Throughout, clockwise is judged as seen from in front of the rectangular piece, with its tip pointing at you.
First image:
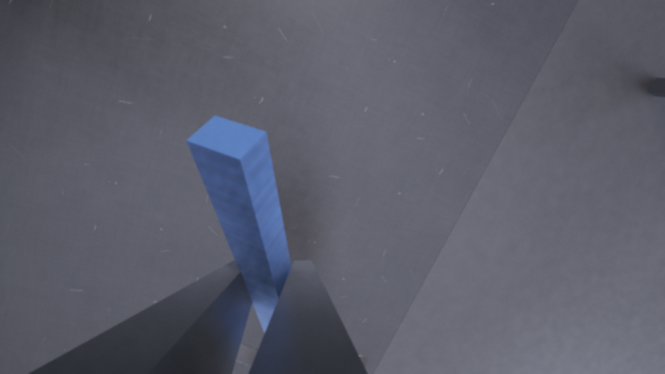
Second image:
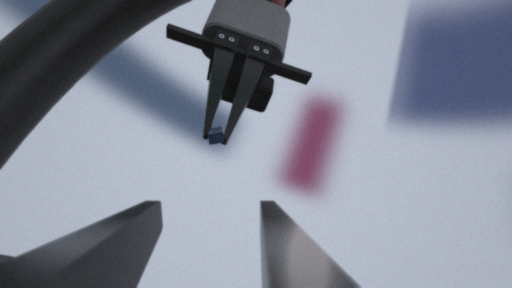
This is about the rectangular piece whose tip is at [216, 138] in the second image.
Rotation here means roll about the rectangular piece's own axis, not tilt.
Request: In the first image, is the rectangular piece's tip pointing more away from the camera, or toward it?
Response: away
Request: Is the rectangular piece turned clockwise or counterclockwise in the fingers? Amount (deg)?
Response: counterclockwise, 26°
